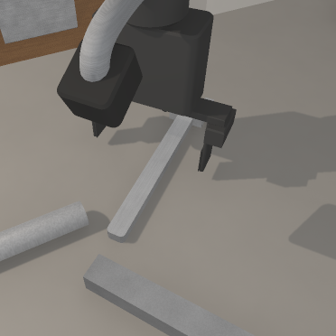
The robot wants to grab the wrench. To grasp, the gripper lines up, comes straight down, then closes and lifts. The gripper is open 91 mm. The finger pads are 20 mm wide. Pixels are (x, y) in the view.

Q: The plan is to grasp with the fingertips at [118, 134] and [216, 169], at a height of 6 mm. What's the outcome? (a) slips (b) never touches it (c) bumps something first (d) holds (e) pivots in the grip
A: d
